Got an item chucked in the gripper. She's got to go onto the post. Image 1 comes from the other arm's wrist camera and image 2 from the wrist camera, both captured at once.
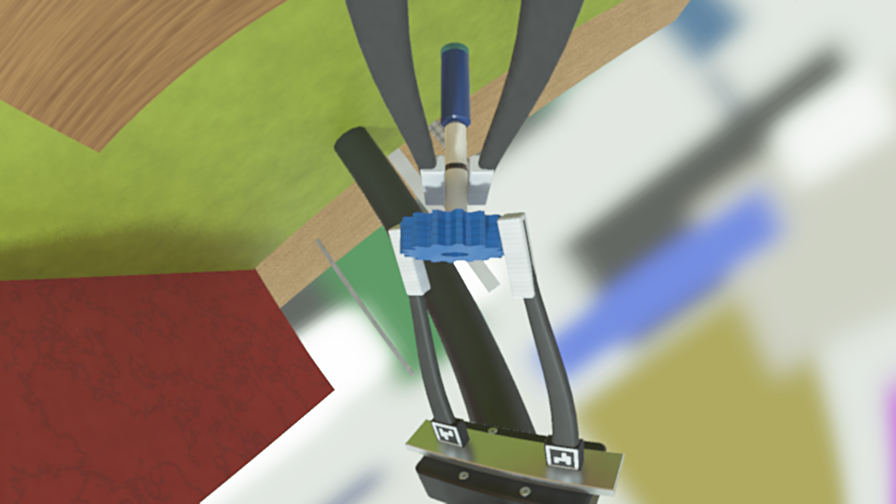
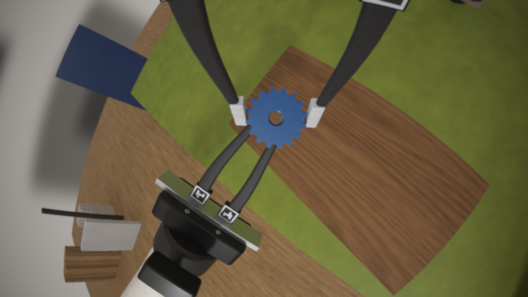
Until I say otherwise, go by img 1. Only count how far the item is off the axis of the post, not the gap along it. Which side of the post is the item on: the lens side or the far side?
the lens side
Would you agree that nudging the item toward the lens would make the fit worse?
Yes
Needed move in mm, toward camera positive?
-5.8 mm
